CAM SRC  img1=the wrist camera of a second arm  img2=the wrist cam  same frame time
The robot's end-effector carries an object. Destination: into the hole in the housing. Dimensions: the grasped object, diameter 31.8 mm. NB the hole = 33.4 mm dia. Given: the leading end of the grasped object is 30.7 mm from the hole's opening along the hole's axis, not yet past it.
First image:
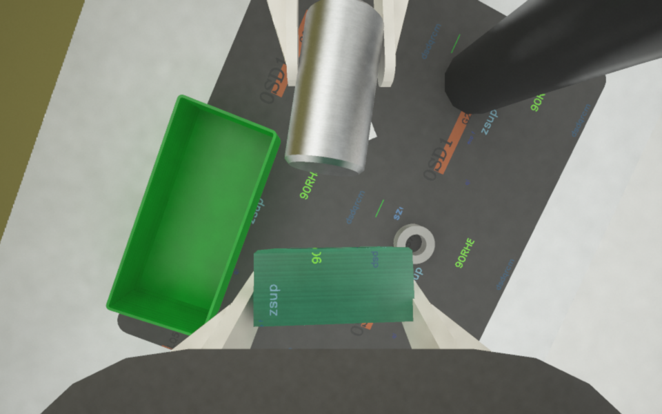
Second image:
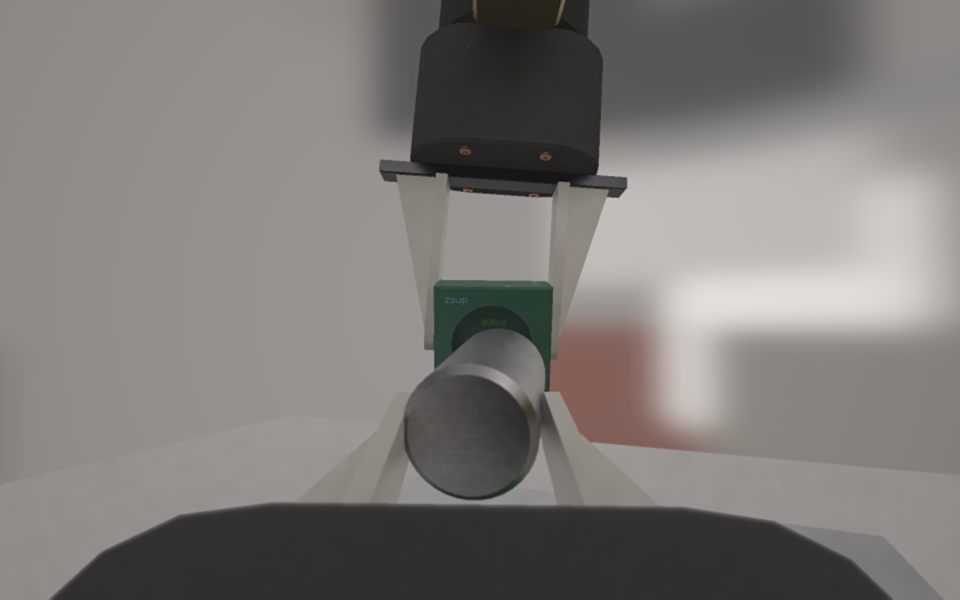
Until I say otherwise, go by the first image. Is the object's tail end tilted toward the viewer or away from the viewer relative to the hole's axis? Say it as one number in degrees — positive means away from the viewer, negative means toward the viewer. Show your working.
If it were straight, the object would be seen about 103° from end-on
It's seen about 99° from end-on
Its tail end leans 103 - 99 = 4° toward the viewer, so its tip points away from the viewer
Answer: -4

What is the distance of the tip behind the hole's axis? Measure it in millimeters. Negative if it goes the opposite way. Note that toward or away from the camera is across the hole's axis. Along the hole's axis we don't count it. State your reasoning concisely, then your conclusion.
The first image: tip at (323, 169), hole at (330, 247)
The second image: tip at (499, 372), hole at (491, 345)
Let g be the gap along the axis, d the offset away from the first image's camera, and s the offset to the right in the first image
s ≈ -2.0 mm
In the first image it looks 30.8 mm out along the axis: 1.0 g + 0.01 d = 30.8
In the second image it looks 9.6 mm out along the axis: 0.26 g + 0.96 d - 0.15 s = 9.6
Solving: g = 30.8 mm, d = 1.3 mm
Answer: 1.3

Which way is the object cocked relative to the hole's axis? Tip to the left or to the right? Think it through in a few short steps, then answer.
Tip at (323, 169)
50 mm back along its center line: (341, 46)
If it were straight, that would be at (321, 50)
The difference has a component of 19.6 px to the right
At about 2.46 px/mm, that's 19.6 / 2.46 = 8.0 mm
Its tail end leans asin(8.0 / 50) = 9° that way, so its tip points to the left
Answer: Left
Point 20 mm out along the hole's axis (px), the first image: (329, 195)
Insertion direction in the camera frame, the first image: [0.02, 0.99, -0.11]
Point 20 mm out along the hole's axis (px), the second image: (493, 359)
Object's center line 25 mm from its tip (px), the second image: (489, 392)
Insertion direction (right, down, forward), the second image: [0.00, -0.16, 0.99]
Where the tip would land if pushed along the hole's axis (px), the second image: (496, 349)
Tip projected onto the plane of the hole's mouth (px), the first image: (325, 248)

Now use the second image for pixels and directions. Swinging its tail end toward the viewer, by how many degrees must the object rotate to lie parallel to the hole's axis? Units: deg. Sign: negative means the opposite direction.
-6

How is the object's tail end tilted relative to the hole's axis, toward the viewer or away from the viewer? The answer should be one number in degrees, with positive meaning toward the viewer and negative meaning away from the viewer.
6
